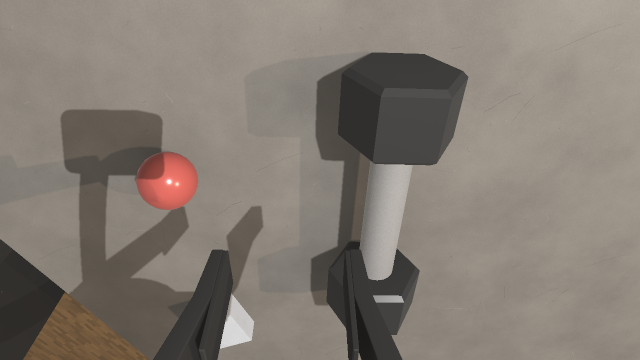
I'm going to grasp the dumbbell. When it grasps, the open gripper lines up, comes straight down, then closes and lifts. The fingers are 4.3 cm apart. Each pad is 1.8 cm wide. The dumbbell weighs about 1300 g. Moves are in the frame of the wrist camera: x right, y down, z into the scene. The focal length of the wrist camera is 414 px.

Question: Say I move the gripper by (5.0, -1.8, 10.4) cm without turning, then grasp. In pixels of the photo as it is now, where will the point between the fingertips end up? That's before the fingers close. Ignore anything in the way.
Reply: (379, 204)

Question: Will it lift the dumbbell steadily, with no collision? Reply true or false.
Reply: true
